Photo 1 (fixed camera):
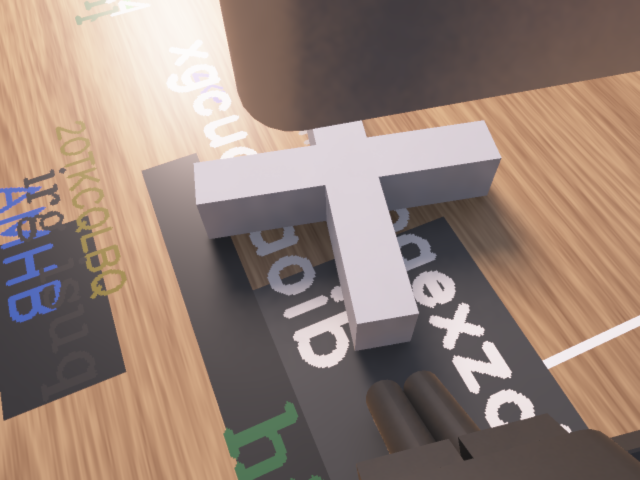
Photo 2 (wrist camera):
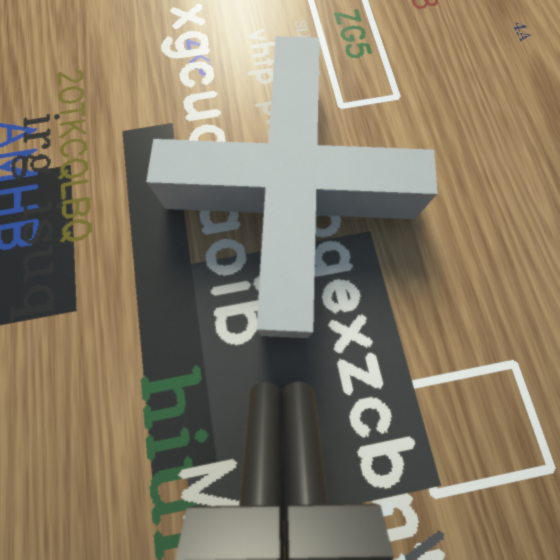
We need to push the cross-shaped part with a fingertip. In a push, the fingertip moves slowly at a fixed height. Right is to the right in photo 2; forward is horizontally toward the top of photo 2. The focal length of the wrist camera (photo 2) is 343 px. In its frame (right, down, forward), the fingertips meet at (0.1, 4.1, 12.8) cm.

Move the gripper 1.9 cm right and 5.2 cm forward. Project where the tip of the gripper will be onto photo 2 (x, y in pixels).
(328, 257)

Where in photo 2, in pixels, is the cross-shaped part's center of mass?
(291, 181)

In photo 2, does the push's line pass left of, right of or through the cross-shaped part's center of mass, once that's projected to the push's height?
Right of it

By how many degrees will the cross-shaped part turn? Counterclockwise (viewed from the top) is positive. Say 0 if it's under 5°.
11

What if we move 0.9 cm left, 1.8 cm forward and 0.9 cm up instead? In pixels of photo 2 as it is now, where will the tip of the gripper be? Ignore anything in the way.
(255, 340)

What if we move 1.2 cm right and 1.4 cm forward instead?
(312, 353)

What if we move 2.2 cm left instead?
(222, 391)
